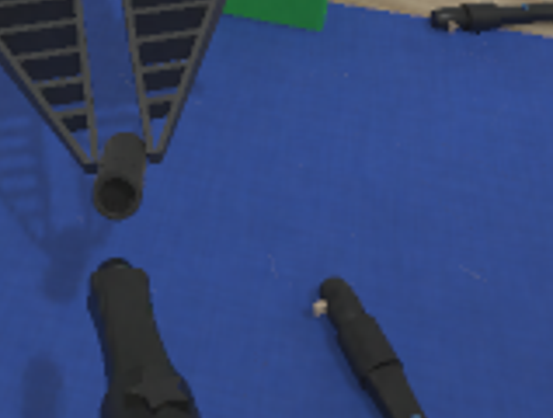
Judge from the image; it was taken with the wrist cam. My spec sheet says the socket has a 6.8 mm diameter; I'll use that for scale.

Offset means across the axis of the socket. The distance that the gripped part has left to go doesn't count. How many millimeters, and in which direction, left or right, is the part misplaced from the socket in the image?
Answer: 2.1 mm, right
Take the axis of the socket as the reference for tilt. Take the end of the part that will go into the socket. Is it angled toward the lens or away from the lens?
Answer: Away from the lens
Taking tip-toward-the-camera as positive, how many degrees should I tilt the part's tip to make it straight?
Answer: 4 degrees
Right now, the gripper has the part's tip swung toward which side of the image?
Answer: Left
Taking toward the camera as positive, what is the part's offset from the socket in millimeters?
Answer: -2.9 mm
